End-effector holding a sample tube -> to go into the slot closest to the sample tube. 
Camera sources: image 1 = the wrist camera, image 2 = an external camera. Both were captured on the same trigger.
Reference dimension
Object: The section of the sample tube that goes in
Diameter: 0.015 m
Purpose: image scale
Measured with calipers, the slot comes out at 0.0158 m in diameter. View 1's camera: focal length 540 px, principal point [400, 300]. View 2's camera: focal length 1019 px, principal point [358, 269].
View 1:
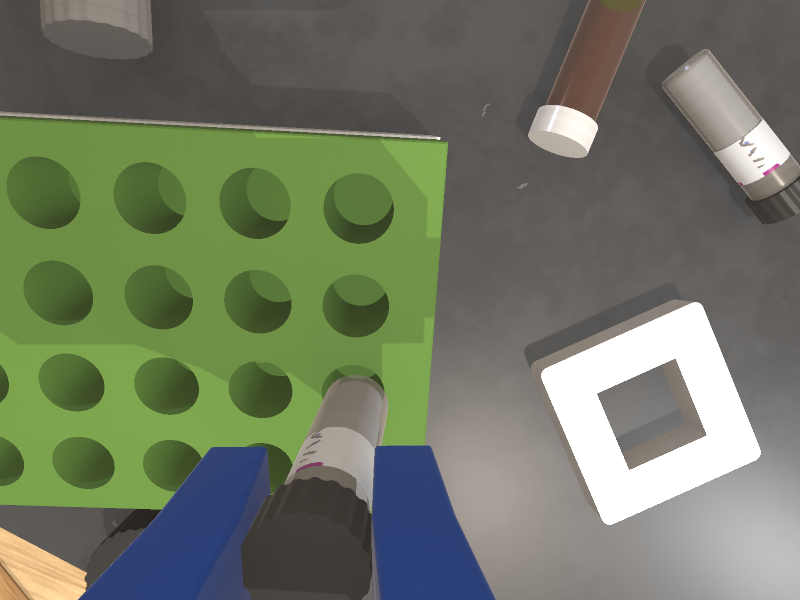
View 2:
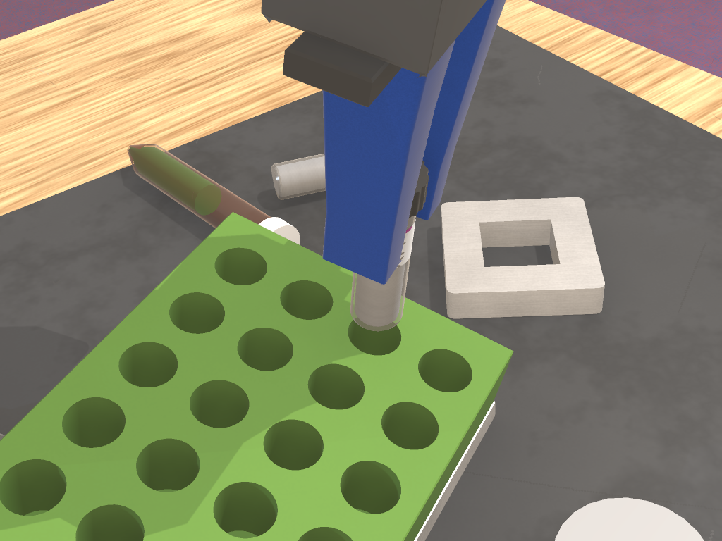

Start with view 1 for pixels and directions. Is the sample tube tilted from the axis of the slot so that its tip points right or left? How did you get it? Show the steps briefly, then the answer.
Tip at [356, 402]
50 mm back along its center line: [311, 548]
If it were straight, that would be at [338, 568]
The difference has a component of 28.9 px left
At about 6.83 px/mm, that's 28.9 / 6.83 = 4.2 mm
Its back end leans asin(4.2 / 50) = 5° that way, so its tip points right
=> right
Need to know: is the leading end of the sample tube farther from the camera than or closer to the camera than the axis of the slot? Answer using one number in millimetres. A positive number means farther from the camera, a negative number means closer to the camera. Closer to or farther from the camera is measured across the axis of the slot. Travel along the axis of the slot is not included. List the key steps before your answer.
View 1: tip at [356, 402], slot at [353, 393]
View 2: tip at [376, 312], slot at [374, 334]
Let g be the gap along the axis, d the offset away from view 1's camera, and s the offset to the right in view 1
s ≈ 1.1 mm
In view 1 it looks 2.0 mm out along the axis: 0.47 g + 0.88 d - 0.01 s = 2.0
In view 2 it looks 6.1 mm out along the axis: 0.66 g - 0.28 d + 0.69 s = 6.1
Solving: g = 7.4 mm, d = -1.7 mm
=> -1.7
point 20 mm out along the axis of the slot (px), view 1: [347, 437]
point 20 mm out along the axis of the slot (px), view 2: [386, 287]
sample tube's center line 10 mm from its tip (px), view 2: [378, 289]
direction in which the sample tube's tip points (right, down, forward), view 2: [-0.05, 0.67, 0.74]
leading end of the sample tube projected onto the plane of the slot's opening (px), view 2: [372, 329]
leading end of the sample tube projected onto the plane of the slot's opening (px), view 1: [358, 388]
